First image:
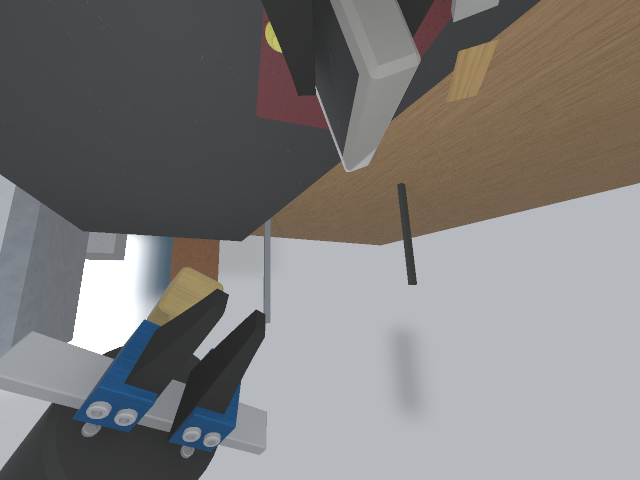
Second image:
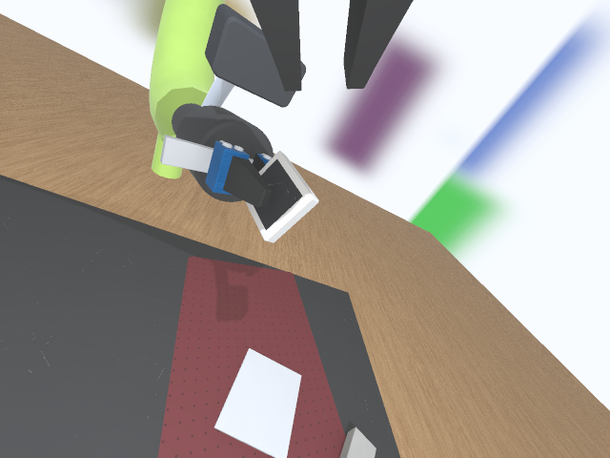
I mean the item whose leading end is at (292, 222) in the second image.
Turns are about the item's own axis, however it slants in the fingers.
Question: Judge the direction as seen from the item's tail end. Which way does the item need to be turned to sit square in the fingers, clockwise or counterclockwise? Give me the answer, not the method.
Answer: clockwise
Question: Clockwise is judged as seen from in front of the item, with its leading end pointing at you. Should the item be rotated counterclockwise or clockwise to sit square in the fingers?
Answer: counterclockwise
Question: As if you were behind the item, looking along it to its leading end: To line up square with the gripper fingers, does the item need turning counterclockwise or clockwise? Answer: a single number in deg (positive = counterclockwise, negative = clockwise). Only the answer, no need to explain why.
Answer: -18
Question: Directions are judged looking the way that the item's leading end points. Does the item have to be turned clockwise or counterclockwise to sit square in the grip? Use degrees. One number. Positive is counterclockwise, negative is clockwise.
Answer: -18
